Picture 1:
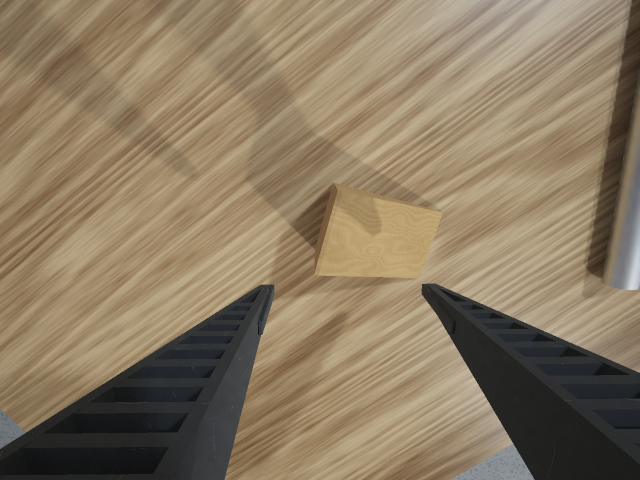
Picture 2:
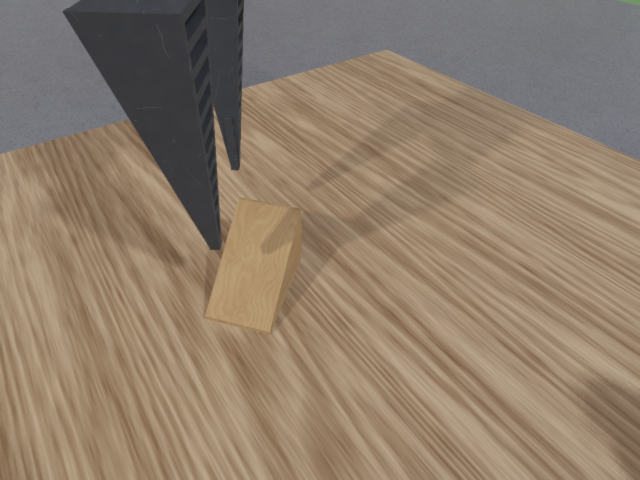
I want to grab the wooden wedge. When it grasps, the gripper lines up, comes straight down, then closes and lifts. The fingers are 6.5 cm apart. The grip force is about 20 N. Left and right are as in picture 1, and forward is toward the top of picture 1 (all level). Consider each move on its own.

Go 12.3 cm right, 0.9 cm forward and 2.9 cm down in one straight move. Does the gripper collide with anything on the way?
No.

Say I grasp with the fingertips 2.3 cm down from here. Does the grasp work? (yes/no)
no

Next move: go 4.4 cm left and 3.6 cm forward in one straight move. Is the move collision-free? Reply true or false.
true
